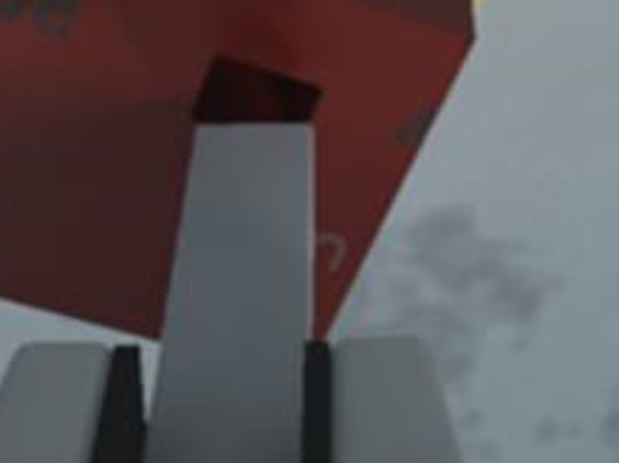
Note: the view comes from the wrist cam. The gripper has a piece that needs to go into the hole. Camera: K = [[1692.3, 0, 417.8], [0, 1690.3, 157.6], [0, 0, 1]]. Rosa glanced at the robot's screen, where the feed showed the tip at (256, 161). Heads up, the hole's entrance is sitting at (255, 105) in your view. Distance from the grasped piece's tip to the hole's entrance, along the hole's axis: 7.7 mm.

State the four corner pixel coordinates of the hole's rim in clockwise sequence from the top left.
(214, 54), (324, 89), (295, 154), (188, 121)

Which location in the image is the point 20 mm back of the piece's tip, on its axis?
(242, 308)

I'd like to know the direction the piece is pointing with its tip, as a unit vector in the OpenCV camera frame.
[-0.04, -0.45, 0.89]

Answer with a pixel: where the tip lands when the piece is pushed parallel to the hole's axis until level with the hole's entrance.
(261, 99)

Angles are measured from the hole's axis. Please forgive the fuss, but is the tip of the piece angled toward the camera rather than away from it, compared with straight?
No

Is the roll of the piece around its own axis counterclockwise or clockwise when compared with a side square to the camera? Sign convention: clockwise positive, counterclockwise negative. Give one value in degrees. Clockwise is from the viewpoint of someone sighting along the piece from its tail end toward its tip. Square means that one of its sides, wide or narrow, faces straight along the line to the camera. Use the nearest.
-6

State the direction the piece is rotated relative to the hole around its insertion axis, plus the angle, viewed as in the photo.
counterclockwise, 21°

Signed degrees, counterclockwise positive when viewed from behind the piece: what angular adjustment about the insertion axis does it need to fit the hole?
-21
